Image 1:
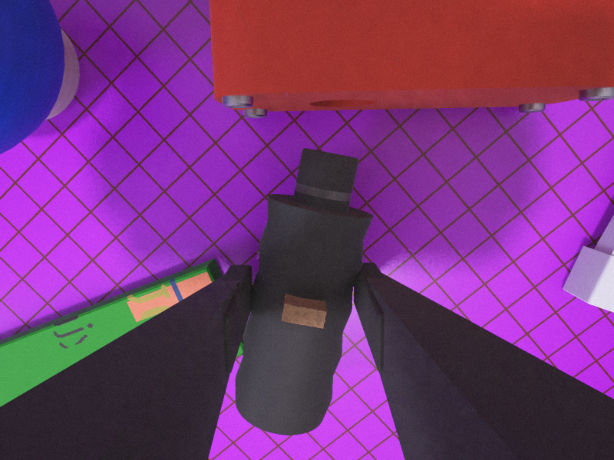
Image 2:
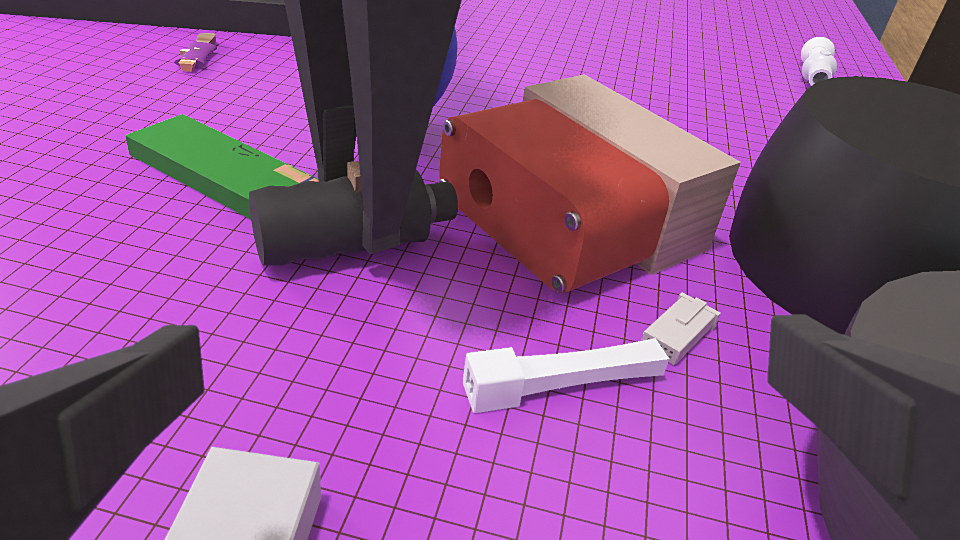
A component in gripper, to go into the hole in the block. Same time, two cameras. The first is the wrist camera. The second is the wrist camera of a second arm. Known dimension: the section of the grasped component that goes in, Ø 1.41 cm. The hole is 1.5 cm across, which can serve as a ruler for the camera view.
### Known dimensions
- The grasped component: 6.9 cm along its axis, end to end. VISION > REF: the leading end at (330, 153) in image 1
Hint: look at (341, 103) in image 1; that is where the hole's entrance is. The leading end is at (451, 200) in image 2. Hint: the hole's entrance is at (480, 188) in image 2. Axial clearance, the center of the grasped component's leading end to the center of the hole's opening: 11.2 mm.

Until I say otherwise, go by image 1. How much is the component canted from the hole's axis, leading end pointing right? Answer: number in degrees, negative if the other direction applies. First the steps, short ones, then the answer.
Leading end at (330, 153)
50 mm back along its center line: (293, 340)
If it were straight, that would be at (331, 343)
The difference has a component of 38.2 px left
At about 3.75 px/mm, that's 38.2 / 3.75 = 10.2 mm
Its rear end leans asin(10.2 / 50) = 12° that way, so its leading end points right
Answer: 12
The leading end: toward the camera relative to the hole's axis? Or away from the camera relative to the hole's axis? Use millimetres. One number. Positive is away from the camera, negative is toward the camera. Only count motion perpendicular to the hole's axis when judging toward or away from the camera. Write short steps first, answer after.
Image 1: leading end at (330, 153), hole at (341, 103)
Image 2: leading end at (451, 200), hole at (480, 188)
Let g be the gap along the axis, d the offset away from image 1's camera, and s the offset to the right in image 1
s ≈ -2.6 mm
In image 1 it looks 11.5 mm out along the axis: 0.99 g + 0.11 d = 11.5
In image 2 it looks 1.2 mm across the axis (down is positive): 0.82 d + 0.57 s = 1.2
Solving: g = 11.3 mm, d = 3.3 mm
Answer: 3.3
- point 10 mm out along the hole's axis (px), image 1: (341, 147)
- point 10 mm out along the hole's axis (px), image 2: (458, 195)
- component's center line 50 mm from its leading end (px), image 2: (314, 220)
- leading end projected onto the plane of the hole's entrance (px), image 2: (475, 193)
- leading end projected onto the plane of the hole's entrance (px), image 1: (330, 105)
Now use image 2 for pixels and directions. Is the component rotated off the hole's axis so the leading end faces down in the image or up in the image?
down
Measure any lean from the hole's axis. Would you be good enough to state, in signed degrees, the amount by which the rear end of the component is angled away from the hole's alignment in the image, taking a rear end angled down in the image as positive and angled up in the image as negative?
-7°
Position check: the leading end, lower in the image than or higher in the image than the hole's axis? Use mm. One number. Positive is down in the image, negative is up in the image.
1.2
